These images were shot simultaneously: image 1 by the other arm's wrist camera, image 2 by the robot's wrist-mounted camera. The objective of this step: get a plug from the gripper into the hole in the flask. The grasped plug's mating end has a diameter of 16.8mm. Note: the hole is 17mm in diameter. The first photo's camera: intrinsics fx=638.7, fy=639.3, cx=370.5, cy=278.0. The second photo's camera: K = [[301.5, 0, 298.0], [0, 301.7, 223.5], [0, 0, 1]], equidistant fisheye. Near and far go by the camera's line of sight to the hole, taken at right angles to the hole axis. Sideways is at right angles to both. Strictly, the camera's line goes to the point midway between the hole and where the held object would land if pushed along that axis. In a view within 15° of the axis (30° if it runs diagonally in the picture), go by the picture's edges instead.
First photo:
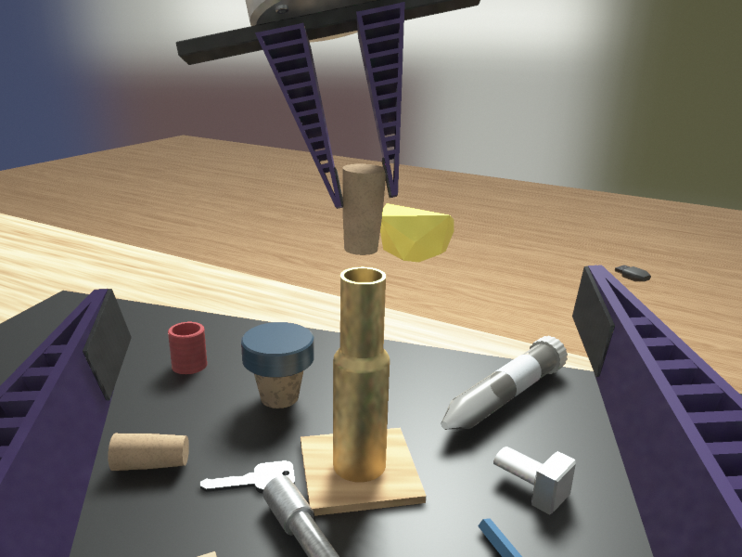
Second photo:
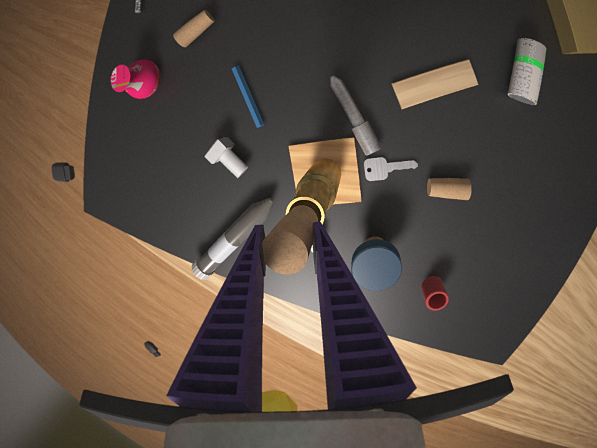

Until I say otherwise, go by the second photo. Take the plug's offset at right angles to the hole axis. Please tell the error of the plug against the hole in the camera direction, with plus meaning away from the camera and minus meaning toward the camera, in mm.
-2.9 mm

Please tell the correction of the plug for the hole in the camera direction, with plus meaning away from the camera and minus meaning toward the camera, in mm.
+2.9 mm
